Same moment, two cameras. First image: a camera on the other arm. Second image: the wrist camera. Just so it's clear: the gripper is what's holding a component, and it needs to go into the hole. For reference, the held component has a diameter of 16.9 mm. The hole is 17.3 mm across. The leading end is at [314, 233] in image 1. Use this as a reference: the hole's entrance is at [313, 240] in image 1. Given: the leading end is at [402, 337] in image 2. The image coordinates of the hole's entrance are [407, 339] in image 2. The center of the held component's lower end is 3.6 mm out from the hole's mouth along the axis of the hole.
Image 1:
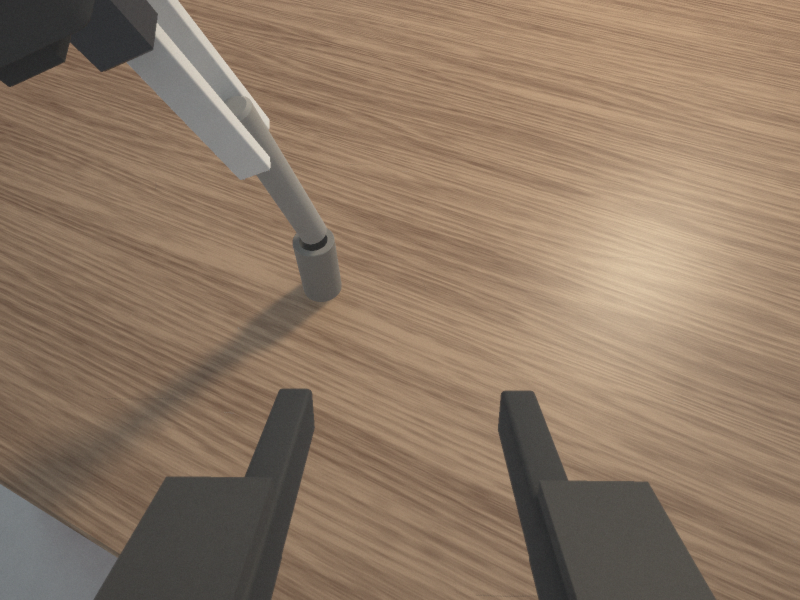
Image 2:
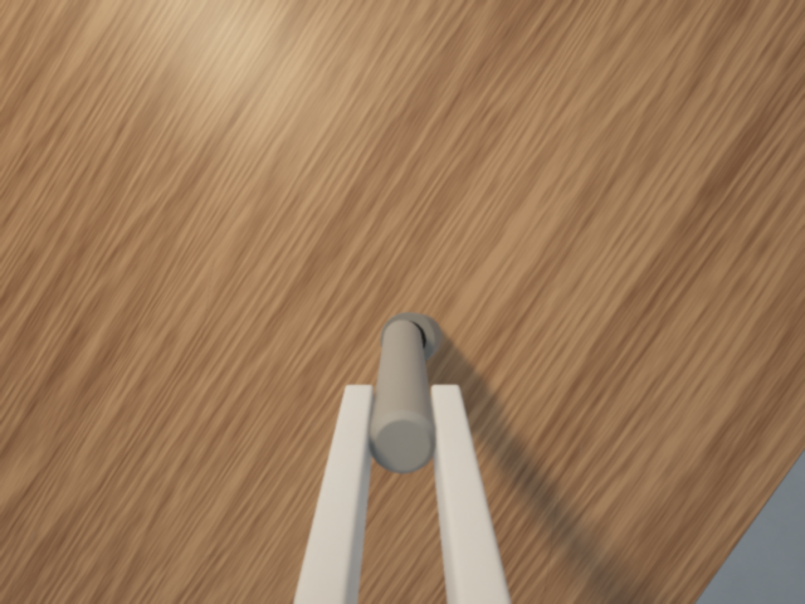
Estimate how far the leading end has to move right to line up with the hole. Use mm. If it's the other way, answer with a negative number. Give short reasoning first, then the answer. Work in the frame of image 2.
Leading end at [402, 337], hole at [407, 339]
Gap along the axis ≈ 3.6 mm
Pushed straight in, it lands at [403, 337]
Its miss has a component of 3.8 px left
Scale that way ≈ 2.16 px/mm
Offset = 3.8 / 2.16 = 1.8 mm
So: 1.8
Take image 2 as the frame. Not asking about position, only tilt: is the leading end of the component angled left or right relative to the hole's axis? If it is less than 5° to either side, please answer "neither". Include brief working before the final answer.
Leading end at [402, 337]
50 mm back along its center line: [402, 374]
If it were straight, that would be at [381, 342]
The difference has a component of 20.4 px right
At about 2.83 px/mm, that's 20.4 / 2.83 = 7.2 mm
Its back end leans asin(7.2 / 50) = 8° that way, so its leading end points left
So: Left
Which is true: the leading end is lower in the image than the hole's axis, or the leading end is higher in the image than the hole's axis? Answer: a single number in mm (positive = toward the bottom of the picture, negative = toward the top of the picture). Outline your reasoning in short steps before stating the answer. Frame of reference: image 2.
Leading end at [402, 337], hole at [407, 339]
Gap along the axis ≈ 3.6 mm
Pushed straight in, it lands at [403, 337]
Its miss has a component of 2.6 px toward the top of the picture
Scale that way ≈ 2.19 px/mm
Offset = 2.6 / 2.19 = 1.2 mm
So: -1.2
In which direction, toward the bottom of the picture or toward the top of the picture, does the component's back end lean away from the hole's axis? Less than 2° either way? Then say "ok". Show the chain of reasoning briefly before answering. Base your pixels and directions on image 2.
Leading end at [402, 337]
50 mm back along its center line: [402, 374]
If it were straight, that would be at [381, 342]
The difference has a component of 32.3 px toward the bottom of the picture
At about 2.88 px/mm, that's 32.3 / 2.88 = 11.2 mm
Its back end leans asin(11.2 / 50) = 13° that way, so its leading end points toward the top of the picture
So: Down
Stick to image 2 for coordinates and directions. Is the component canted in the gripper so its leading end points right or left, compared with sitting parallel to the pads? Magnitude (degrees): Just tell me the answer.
0°
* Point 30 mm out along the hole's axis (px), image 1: [305, 203]
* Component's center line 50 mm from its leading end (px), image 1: [280, 181]
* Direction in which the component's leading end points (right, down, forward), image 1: [0.21, 0.44, 0.87]
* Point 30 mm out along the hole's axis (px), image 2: [396, 342]
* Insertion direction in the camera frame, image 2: [0.15, 0.04, 0.99]
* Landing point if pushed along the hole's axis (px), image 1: [315, 238]
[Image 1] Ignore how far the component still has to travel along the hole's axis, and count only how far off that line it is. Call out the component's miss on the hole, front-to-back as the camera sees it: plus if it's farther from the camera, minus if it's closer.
+1.6 mm
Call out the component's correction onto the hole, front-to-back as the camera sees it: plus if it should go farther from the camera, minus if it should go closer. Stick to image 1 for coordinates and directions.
-1.6 mm
